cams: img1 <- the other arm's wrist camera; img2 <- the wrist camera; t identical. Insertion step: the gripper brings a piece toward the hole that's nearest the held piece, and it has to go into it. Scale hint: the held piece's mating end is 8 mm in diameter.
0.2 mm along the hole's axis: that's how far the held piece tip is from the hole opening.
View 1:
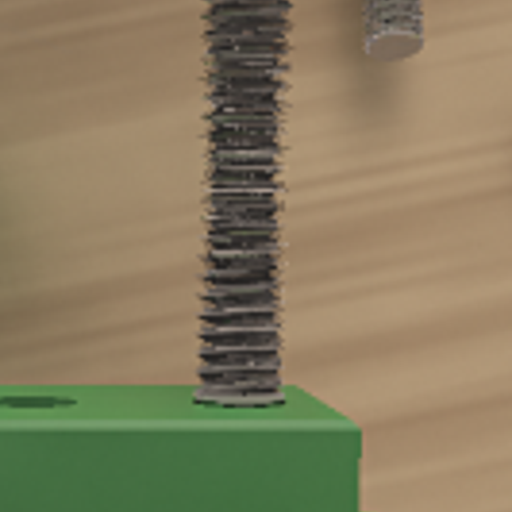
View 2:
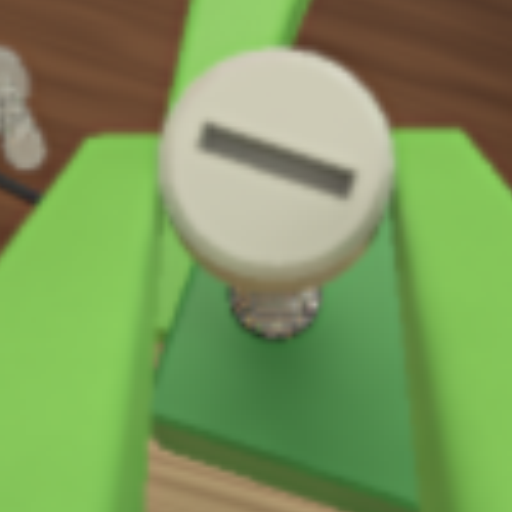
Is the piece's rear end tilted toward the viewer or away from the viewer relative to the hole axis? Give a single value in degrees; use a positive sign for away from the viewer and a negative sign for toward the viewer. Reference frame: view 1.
-0.4
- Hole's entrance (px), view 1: (239, 401)
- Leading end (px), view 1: (239, 400)
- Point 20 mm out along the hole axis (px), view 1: (244, 168)
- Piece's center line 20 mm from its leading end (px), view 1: (243, 166)
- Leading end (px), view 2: (275, 293)
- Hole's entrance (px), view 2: (275, 294)
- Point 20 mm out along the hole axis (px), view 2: (274, 258)
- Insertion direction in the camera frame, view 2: [-0.01, 0.25, 0.97]
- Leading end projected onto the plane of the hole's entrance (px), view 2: (275, 293)
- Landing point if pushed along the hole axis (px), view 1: (239, 402)
